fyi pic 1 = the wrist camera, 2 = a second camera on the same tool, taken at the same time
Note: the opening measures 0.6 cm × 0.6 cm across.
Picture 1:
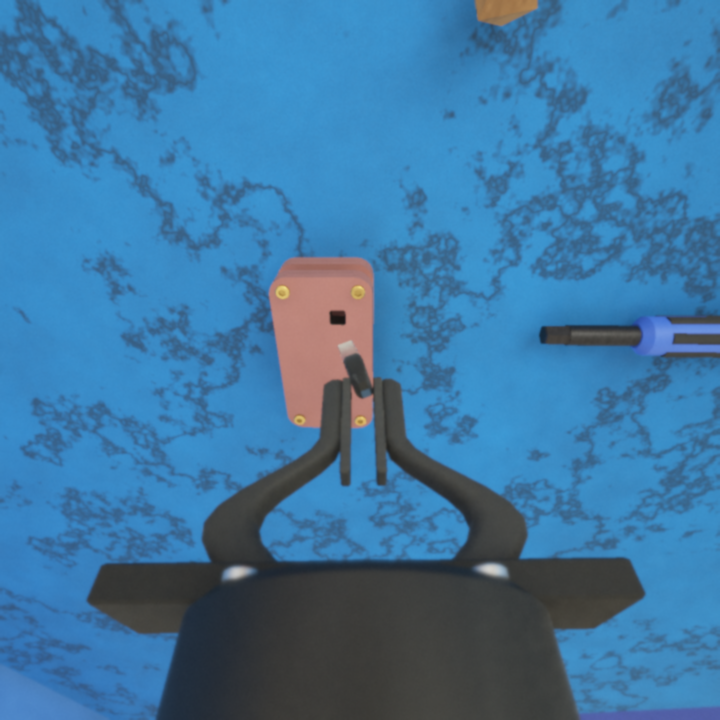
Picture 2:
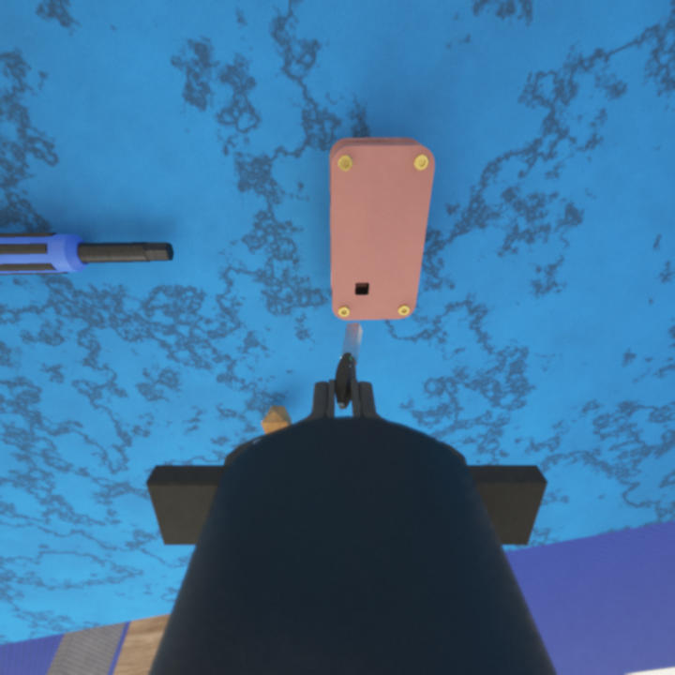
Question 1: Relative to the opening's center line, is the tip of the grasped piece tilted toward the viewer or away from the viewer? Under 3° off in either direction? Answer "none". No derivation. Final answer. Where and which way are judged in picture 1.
away

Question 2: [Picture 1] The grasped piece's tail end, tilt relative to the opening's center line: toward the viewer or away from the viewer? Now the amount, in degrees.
toward, 18°

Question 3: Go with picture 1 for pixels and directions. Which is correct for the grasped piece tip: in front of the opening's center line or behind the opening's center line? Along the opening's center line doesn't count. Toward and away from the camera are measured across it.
in front

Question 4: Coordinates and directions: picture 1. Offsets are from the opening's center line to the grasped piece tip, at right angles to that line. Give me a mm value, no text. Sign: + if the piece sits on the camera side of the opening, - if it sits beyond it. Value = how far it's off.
3.5

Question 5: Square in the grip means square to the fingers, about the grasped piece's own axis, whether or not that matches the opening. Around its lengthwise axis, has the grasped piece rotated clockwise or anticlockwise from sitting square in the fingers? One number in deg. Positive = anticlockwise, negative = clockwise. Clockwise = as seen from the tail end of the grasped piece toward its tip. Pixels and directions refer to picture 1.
18

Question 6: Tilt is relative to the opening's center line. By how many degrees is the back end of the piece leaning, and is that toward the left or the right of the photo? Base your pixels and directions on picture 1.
8°, toward the right.

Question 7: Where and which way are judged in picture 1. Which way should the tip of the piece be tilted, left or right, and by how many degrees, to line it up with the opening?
Right, 8 degrees

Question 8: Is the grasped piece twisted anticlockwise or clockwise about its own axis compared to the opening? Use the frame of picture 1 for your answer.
anticlockwise

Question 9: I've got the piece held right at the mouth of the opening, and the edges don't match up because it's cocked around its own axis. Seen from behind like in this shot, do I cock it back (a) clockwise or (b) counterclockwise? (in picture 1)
a
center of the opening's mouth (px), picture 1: [337, 318]
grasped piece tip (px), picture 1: [347, 349]
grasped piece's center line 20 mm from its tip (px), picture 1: [355, 369]
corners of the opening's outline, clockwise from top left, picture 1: [329, 311], [345, 311], [345, 324], [330, 324]
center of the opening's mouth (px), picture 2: [362, 288]
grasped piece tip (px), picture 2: [354, 326]
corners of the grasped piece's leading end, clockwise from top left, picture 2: [346, 323], [359, 322], [362, 330], [350, 331]
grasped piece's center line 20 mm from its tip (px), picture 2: [347, 368]
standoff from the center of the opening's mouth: 26.9 mm
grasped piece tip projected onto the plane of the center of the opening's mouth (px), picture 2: [349, 294]
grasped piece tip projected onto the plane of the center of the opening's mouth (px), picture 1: [351, 312]

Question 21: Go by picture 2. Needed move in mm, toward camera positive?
1.6 mm

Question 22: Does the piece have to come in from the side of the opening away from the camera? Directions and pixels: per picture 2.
Yes
